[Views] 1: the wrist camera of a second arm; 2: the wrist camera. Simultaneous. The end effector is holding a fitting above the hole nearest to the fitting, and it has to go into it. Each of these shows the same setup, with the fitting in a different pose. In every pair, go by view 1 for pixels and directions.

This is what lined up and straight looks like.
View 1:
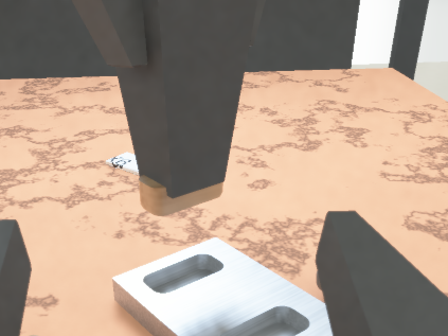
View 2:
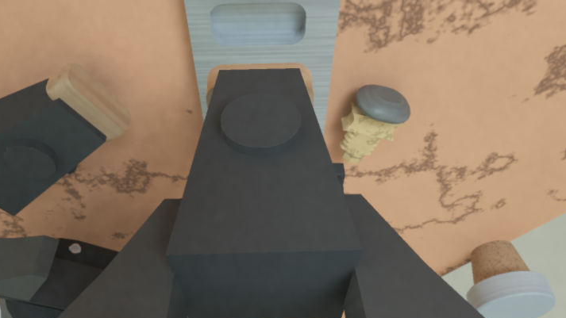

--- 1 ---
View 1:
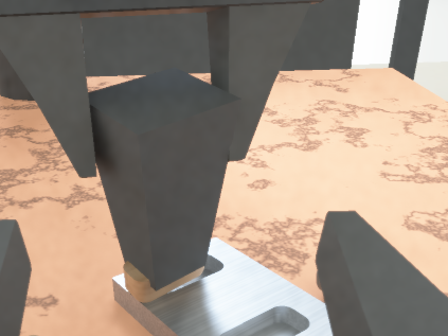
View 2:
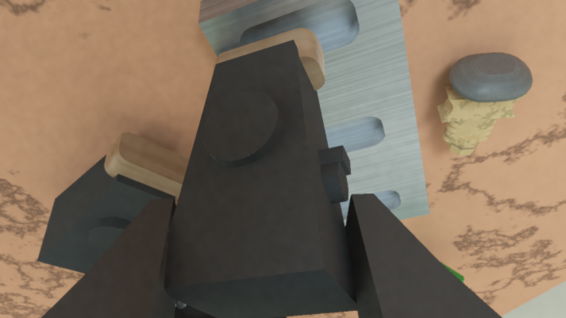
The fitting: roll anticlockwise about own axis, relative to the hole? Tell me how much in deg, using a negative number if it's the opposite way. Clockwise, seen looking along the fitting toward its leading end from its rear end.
1
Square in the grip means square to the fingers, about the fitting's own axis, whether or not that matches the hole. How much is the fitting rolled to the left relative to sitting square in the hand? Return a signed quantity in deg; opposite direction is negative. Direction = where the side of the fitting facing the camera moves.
-23
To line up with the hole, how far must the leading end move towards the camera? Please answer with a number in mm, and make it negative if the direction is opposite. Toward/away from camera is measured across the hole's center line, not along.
-6.7
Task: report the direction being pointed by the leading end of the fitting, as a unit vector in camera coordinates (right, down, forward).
[0.01, 0.78, 0.63]
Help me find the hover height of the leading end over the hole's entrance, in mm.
1.7

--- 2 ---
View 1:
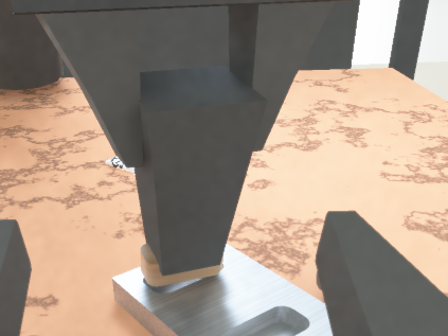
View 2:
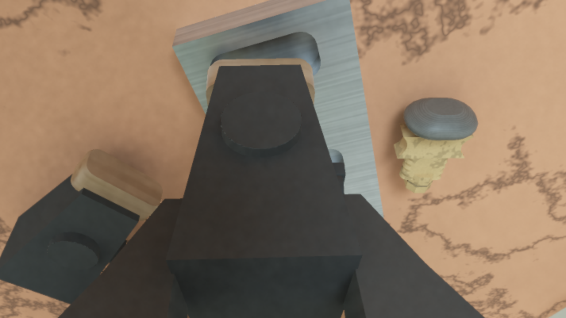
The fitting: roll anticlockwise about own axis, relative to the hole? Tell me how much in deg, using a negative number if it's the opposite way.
-16
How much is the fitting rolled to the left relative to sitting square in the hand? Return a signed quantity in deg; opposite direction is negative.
0
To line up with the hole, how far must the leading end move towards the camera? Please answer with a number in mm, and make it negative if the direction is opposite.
-2.3
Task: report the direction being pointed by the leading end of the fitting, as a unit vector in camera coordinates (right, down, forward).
[-0.04, 0.80, 0.60]
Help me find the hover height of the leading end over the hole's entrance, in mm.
2.4

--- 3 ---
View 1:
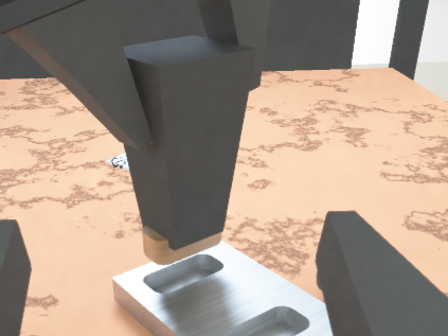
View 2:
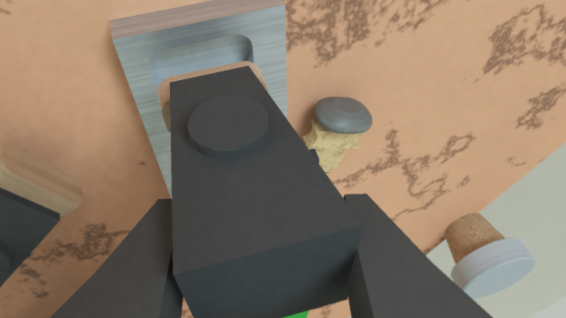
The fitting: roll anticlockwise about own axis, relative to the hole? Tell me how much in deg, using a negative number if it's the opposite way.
0
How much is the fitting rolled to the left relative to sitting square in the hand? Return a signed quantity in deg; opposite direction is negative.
-3
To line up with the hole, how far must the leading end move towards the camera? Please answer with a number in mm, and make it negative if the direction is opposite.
-0.3
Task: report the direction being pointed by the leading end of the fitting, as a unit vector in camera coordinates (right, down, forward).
[0.03, 0.85, 0.52]
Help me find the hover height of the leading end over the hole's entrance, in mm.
10.9
